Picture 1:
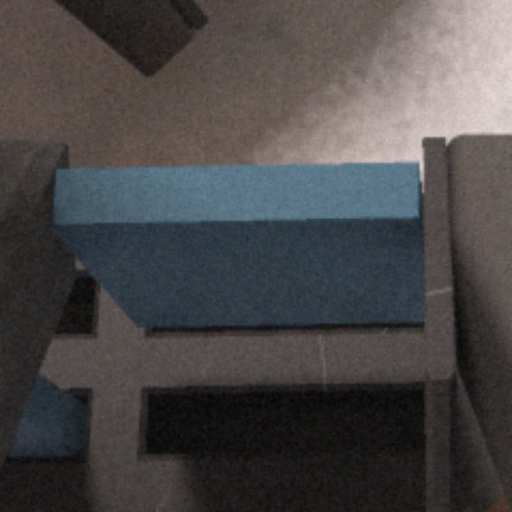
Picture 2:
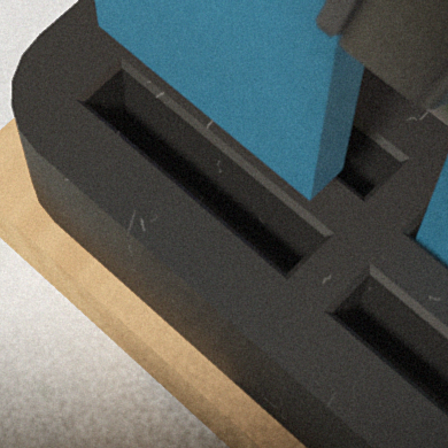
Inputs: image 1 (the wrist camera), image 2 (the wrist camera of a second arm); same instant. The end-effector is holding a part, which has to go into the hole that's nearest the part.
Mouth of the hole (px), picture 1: (295, 300)
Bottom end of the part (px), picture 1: (284, 301)
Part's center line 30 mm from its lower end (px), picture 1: (249, 224)
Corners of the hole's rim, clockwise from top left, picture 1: (153, 274), (438, 269), (438, 326), (150, 331)
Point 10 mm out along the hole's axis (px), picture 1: (286, 281)
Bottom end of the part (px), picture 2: (217, 96)
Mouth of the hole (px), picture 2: (201, 164)
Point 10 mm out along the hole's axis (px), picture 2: (201, 118)
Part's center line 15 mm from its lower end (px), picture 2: (217, 12)
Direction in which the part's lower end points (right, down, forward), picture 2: [0.04, 0.33, 0.94]
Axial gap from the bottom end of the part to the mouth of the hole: 11 mm
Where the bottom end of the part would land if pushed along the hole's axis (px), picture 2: (216, 151)
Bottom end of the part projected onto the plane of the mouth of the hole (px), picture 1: (294, 321)
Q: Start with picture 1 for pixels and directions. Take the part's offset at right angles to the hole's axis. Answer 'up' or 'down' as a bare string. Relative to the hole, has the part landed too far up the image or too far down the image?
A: down
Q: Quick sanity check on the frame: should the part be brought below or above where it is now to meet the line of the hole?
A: Above
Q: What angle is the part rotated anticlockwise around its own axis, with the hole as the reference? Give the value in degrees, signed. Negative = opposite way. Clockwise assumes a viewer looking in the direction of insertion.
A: 0
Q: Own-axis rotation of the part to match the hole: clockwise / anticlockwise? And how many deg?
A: 0 degrees
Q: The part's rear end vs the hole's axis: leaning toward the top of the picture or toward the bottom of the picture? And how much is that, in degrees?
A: Up, 1 degree
